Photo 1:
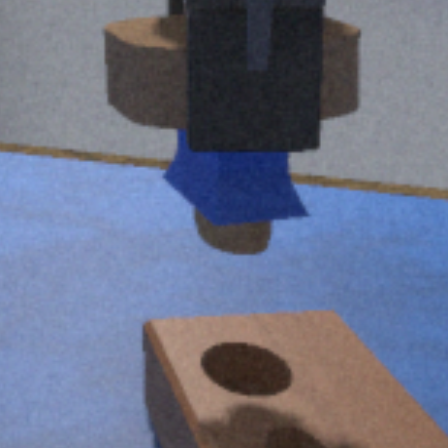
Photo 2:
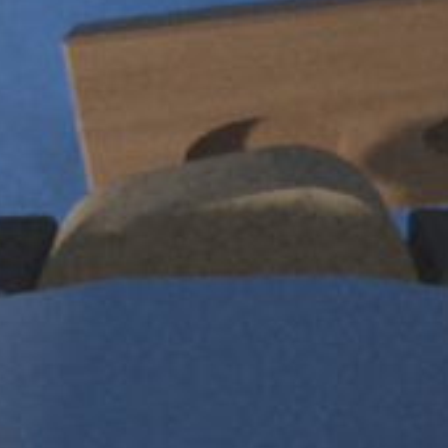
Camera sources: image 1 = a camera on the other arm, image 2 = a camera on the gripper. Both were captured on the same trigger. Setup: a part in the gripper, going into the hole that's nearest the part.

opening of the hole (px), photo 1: (245, 368)
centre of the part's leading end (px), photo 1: (232, 237)
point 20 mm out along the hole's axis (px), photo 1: (246, 260)
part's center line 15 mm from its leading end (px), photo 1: (230, 154)
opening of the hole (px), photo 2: (264, 157)
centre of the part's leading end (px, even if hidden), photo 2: (226, 217)
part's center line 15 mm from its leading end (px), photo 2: (229, 265)
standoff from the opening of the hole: 22.4 mm
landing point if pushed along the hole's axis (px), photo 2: (226, 167)
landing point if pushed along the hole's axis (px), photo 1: (231, 355)

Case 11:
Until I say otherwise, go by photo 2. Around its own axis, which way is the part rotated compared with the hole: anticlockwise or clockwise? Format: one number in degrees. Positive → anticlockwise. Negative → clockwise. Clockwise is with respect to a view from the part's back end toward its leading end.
5

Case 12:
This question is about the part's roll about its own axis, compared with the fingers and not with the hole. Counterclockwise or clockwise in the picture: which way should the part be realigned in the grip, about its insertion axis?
clockwise

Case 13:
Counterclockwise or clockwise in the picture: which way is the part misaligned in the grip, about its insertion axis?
counterclockwise

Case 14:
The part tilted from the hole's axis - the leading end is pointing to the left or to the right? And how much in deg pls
left, 1 degree

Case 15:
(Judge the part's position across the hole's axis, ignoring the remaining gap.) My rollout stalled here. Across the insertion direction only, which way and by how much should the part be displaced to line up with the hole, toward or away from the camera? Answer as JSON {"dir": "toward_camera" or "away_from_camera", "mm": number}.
{"dir": "toward_camera", "mm": 1.5}

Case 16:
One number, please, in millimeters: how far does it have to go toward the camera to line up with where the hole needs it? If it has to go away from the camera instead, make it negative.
+1.5 mm

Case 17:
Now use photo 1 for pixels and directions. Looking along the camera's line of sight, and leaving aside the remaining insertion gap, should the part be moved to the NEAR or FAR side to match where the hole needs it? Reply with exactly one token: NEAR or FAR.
NEAR

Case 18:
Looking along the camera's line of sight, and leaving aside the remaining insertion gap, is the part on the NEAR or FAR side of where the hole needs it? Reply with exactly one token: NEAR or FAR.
FAR
